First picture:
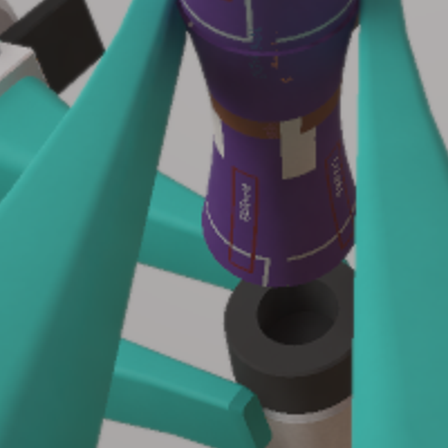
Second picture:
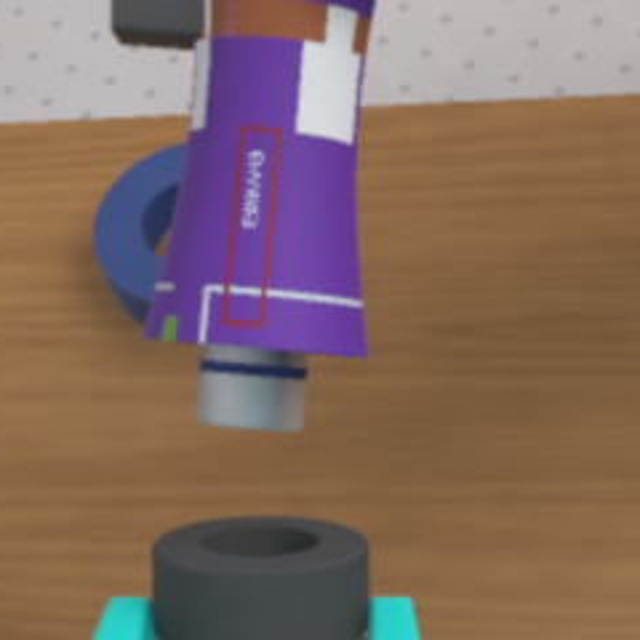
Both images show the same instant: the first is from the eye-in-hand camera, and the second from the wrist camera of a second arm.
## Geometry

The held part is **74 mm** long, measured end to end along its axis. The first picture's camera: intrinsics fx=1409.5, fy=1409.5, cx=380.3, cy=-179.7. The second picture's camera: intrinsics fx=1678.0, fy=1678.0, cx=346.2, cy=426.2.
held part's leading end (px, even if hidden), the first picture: [283, 245]
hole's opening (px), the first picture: [297, 310]
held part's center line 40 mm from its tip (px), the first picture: [273, 56]
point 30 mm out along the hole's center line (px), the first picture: [273, 154]
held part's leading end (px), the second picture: [248, 426]
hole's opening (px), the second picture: [260, 541]
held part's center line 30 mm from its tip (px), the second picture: [275, 106]
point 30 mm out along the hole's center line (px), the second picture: [255, 227]
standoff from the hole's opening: 11 mm
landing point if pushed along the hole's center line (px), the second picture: [250, 545]
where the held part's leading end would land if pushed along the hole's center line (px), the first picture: [292, 302]
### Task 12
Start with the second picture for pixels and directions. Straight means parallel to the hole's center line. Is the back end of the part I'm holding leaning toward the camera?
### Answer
No.
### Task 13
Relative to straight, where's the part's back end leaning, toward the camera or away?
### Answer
It's leaning away from the camera.
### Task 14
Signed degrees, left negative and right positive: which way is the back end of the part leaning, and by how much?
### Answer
+6°
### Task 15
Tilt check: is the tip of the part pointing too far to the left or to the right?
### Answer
left
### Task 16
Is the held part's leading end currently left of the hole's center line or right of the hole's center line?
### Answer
left
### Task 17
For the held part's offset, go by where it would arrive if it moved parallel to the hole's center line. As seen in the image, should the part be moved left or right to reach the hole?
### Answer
Right
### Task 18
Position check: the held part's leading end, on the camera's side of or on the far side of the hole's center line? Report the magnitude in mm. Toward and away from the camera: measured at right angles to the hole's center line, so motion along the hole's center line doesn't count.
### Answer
camera's side, 1 mm
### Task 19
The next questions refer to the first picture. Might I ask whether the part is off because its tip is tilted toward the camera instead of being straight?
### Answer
No
